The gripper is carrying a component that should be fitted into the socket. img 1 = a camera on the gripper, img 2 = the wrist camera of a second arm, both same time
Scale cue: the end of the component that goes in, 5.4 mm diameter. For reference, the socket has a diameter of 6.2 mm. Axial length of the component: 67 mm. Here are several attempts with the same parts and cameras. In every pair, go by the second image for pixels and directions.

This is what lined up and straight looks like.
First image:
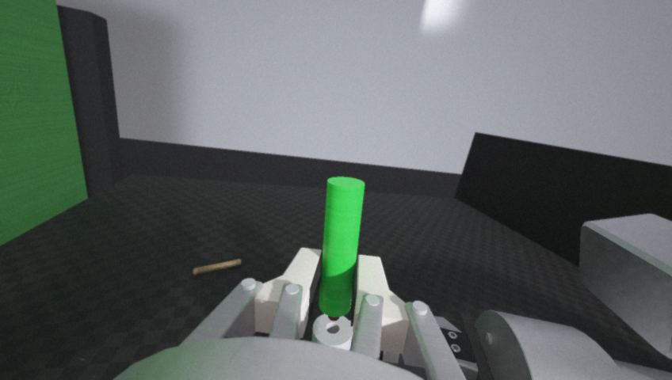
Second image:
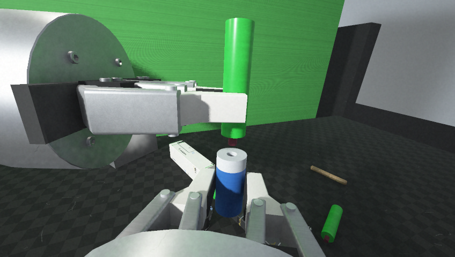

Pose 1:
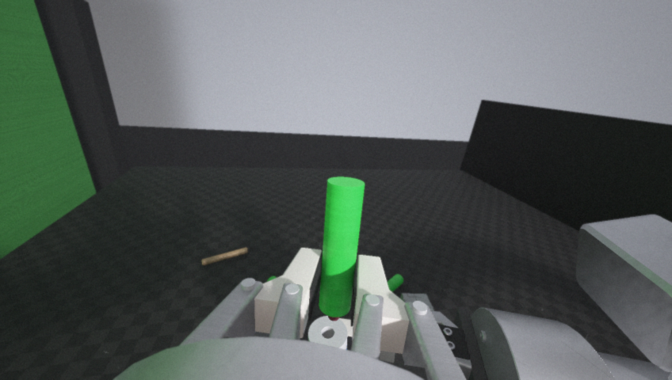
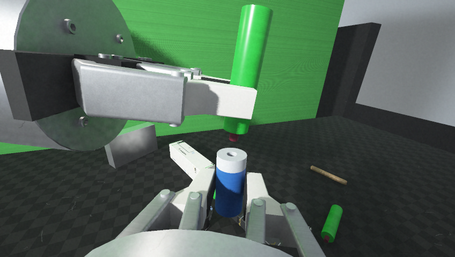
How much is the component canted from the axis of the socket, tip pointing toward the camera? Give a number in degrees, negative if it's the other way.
-2
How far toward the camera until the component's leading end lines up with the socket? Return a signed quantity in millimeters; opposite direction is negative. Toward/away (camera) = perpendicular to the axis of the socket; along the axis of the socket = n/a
-2.8
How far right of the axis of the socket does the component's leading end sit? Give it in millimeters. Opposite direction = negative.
0.3

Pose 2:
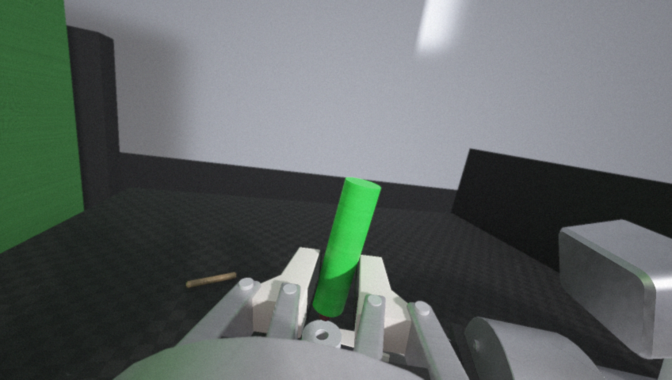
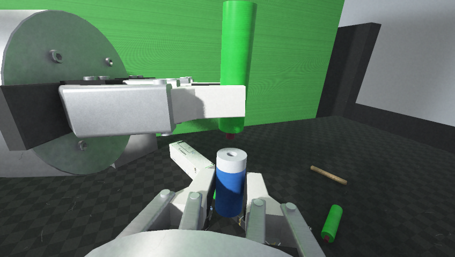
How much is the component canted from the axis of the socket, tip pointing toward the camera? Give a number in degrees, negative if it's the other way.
-10
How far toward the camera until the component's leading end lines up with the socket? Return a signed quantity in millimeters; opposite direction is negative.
-0.8
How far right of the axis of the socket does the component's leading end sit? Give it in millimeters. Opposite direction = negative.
-1.6

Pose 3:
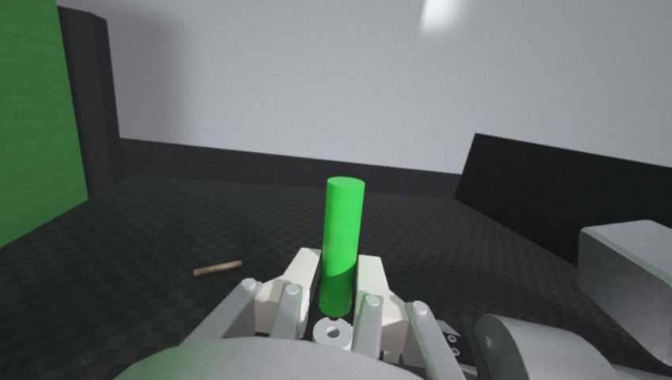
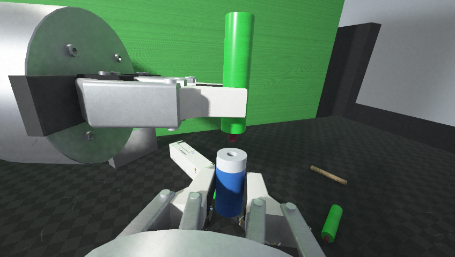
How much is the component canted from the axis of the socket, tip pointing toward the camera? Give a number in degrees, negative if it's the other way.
0
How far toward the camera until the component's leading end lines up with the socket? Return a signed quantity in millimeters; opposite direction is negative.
0.3
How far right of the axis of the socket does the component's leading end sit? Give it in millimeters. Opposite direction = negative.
-0.2

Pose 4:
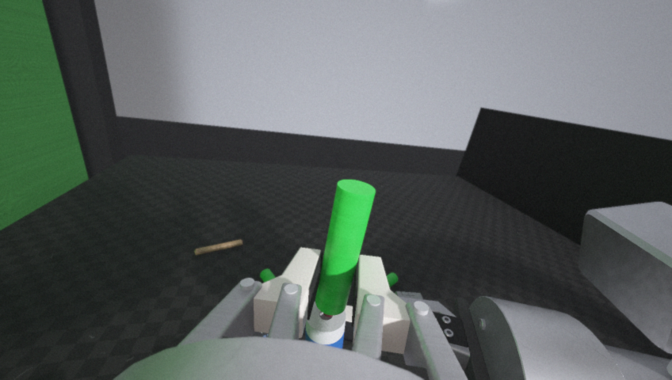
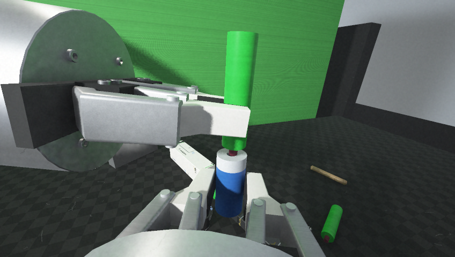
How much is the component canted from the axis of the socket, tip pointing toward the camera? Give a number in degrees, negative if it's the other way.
-6
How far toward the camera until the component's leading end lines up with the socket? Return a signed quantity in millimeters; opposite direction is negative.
-1.0
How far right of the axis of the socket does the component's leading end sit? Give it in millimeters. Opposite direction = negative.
0.7

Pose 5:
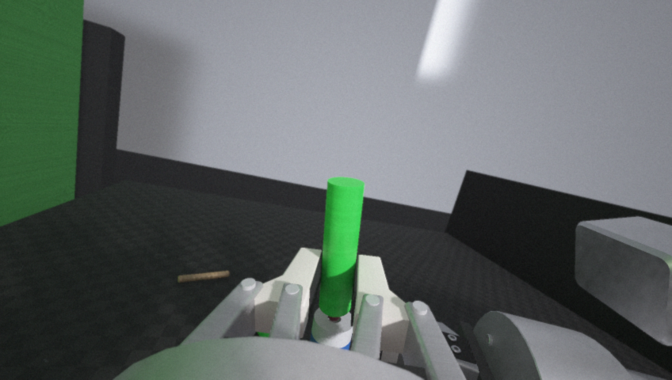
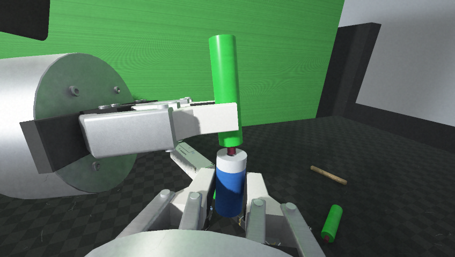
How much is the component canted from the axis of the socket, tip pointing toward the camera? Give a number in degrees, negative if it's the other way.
4
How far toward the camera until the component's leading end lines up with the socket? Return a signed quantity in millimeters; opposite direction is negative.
0.3
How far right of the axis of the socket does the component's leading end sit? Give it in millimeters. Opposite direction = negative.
-0.1
